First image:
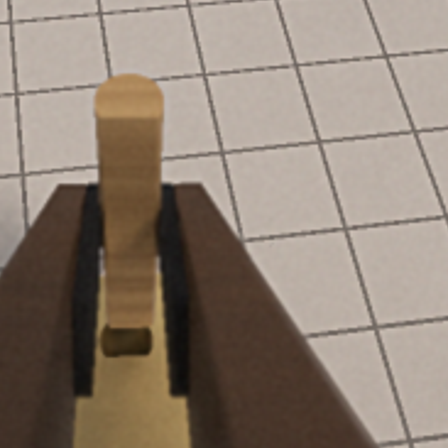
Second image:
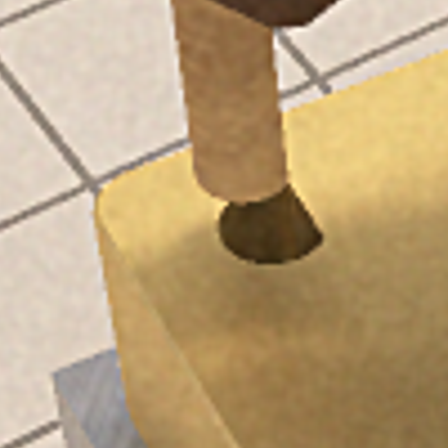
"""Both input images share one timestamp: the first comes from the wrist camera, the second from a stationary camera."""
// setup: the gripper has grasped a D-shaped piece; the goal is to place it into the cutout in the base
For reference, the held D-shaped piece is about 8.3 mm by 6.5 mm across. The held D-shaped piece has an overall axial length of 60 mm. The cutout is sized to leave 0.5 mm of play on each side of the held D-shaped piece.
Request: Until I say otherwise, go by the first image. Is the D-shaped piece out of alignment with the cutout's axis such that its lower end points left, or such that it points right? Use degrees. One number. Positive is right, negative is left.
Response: 1

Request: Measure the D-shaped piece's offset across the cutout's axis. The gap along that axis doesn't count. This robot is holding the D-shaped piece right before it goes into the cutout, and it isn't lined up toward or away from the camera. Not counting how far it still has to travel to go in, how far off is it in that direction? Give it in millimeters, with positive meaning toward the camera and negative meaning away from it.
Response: -1.6 mm

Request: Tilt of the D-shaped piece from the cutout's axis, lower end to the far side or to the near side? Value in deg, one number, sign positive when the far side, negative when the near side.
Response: 0

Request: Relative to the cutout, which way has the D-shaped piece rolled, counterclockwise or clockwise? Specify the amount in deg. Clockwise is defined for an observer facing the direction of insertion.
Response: clockwise, 2°

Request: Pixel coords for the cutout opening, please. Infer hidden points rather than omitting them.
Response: [126, 340]

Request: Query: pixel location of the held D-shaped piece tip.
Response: [130, 314]

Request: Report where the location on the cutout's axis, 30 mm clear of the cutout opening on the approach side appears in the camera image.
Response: [127, 258]

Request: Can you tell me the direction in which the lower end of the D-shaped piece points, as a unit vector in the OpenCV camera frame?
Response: [0.00, 0.61, 0.79]

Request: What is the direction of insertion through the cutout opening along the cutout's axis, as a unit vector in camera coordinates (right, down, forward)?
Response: [-0.01, 0.61, 0.79]

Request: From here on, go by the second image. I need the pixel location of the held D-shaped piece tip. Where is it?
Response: [245, 165]

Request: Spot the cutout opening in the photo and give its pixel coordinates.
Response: [274, 222]

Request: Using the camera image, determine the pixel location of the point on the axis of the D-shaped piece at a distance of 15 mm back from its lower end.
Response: [230, 37]

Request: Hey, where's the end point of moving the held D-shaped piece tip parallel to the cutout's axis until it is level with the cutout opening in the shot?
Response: [253, 223]

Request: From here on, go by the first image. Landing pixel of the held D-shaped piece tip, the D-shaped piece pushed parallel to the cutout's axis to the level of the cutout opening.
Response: [130, 331]
